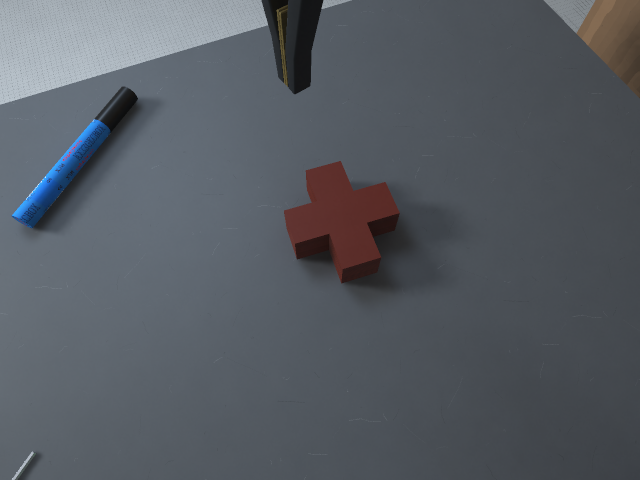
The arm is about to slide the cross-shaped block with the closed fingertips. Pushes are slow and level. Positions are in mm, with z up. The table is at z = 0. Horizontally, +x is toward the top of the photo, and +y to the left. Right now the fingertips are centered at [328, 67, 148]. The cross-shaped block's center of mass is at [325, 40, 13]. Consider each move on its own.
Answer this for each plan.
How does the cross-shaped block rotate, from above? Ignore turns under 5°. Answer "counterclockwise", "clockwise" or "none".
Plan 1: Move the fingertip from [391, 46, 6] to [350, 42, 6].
none
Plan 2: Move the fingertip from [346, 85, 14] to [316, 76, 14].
counterclockwise
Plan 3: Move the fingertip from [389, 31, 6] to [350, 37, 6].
counterclockwise
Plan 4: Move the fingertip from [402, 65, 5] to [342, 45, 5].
none
